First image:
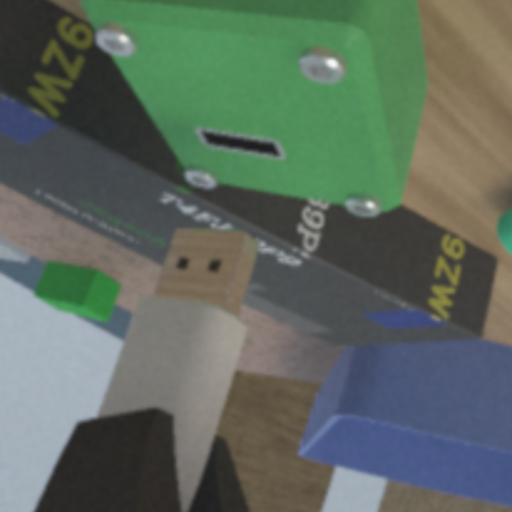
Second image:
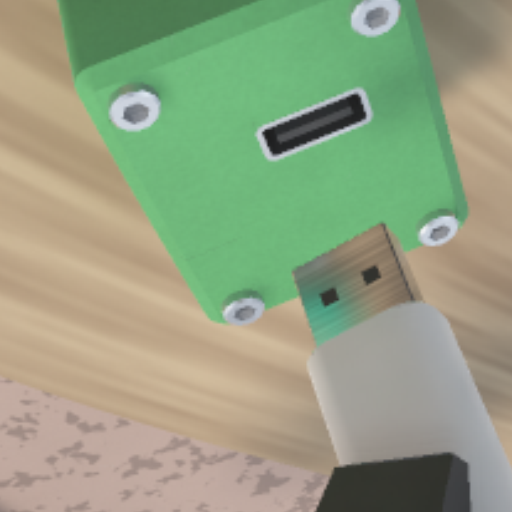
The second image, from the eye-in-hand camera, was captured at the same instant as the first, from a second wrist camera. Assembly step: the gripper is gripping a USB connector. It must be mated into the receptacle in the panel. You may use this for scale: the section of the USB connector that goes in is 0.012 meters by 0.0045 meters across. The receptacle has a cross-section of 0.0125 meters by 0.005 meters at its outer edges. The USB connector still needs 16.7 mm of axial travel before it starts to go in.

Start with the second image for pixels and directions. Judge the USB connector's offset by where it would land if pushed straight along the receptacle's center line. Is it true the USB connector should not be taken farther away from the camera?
Yes
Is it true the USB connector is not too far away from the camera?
No
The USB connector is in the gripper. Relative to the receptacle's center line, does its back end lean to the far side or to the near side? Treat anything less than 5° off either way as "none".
none
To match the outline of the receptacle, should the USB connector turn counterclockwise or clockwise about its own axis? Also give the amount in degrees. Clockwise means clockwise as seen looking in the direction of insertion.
clockwise, 15°
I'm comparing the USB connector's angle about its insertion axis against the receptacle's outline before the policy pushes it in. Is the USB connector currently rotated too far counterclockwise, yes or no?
Yes.
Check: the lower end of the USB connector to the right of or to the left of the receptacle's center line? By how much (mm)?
left, 3 mm
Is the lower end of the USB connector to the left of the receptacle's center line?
yes
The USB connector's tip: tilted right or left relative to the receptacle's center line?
right
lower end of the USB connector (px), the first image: [217, 235]
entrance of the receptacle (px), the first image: [240, 143]
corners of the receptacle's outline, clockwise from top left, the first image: [199, 129], [274, 142], [281, 156], [208, 144]
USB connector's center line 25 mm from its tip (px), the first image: [164, 399]
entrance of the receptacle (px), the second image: [315, 124]
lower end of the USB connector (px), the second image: [344, 253]
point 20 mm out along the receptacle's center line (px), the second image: [370, 247]
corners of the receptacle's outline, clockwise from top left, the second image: [261, 130], [358, 91], [367, 118], [272, 157]
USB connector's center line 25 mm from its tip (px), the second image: [416, 444]
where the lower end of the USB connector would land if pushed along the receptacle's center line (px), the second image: [300, 152]
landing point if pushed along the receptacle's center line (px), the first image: [252, 135]
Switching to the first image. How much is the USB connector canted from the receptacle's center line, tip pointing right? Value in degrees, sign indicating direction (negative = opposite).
-2
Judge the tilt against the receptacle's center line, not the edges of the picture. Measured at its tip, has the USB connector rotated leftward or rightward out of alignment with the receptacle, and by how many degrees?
Leftward, 2°
